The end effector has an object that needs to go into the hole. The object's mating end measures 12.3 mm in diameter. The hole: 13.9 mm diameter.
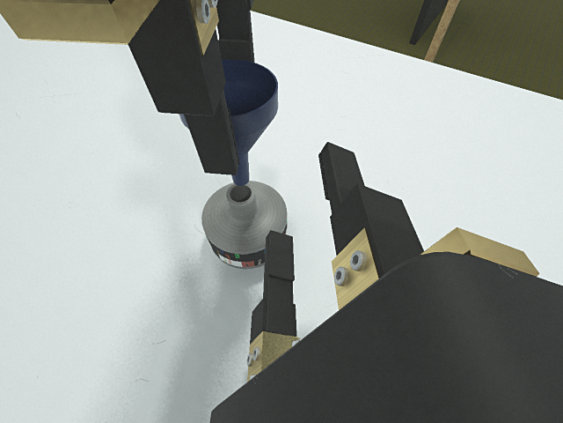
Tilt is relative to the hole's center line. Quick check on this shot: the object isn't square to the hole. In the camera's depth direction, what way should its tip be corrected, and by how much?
Away from the camera, 2°
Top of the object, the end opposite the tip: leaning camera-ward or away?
Away
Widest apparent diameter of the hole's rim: 22 px
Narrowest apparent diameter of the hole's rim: 17 px
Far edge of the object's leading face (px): (240, 173)
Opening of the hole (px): (240, 193)
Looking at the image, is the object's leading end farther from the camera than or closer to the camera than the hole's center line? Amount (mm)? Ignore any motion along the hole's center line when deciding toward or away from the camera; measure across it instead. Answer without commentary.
Farther, 0.1 mm
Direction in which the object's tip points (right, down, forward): [0.01, 0.59, 0.81]
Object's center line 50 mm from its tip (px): (228, 104)
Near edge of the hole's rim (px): (242, 202)
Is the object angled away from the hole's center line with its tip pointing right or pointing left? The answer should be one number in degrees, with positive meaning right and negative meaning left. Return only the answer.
-1
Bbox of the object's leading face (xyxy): [232, 173, 249, 185]
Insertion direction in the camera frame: [0.02, 0.56, 0.83]
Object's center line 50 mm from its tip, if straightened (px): (228, 107)
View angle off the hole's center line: 38°
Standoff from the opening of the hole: 12.7 mm
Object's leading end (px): (241, 179)
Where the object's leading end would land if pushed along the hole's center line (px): (243, 192)
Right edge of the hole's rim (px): (251, 191)
